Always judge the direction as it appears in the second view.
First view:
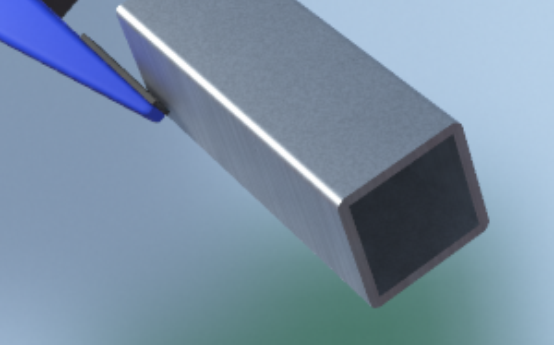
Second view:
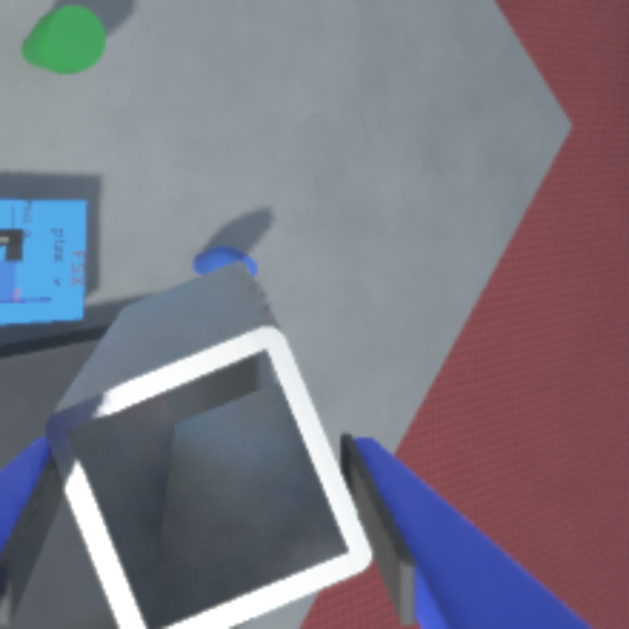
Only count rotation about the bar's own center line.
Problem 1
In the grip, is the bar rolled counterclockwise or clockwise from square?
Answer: counterclockwise
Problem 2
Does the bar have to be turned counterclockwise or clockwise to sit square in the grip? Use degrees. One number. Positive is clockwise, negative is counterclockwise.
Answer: 22
